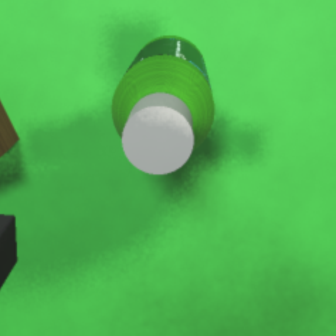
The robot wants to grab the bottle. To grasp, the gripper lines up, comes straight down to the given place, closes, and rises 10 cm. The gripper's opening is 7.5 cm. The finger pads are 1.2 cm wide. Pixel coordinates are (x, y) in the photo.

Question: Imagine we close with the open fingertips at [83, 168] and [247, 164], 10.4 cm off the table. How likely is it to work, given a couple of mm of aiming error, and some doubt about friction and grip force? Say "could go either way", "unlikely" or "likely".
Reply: unlikely
